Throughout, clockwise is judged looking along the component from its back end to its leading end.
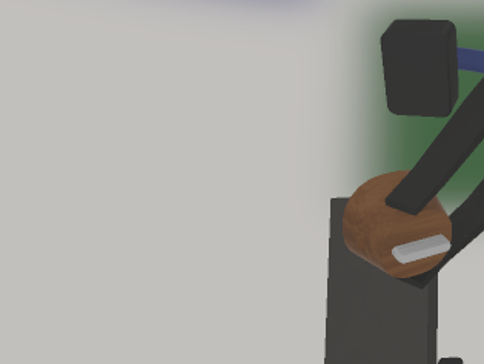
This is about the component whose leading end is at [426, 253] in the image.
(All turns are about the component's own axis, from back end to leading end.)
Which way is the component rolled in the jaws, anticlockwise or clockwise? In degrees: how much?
anticlockwise, 10°
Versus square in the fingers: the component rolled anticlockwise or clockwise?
anticlockwise
